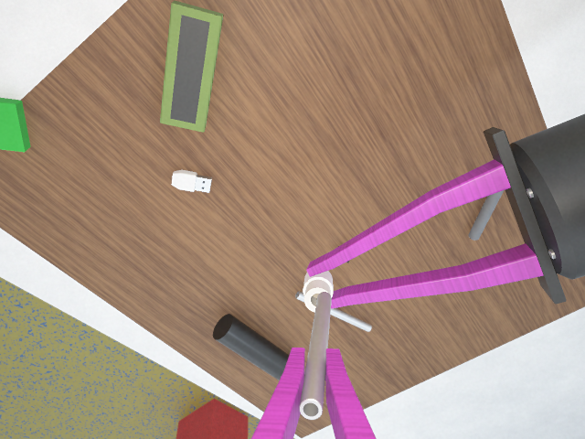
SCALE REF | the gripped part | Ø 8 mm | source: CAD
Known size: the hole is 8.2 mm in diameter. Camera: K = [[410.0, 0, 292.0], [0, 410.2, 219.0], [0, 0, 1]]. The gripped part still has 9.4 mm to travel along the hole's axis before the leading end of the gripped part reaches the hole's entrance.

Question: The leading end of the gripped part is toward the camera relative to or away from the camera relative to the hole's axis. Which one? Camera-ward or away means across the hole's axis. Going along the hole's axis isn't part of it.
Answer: Toward

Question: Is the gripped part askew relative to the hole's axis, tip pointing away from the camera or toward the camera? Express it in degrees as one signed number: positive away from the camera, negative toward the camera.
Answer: 0

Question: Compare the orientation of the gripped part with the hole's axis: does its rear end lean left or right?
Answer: Left

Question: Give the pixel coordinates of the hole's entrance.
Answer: (317, 300)

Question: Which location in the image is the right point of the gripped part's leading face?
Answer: (331, 298)

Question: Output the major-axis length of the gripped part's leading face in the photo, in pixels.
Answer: 14 px

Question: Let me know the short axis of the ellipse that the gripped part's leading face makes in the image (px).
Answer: 13 px

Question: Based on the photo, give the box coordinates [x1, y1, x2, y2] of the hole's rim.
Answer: [310, 293, 324, 306]

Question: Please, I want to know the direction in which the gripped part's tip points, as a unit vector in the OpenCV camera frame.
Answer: [0.12, -0.21, 0.97]

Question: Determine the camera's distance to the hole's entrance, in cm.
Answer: 24.4 cm

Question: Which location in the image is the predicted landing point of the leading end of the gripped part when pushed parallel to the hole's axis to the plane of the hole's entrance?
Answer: (324, 291)

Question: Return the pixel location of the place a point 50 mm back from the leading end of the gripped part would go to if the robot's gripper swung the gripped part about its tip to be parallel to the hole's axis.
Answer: (324, 344)
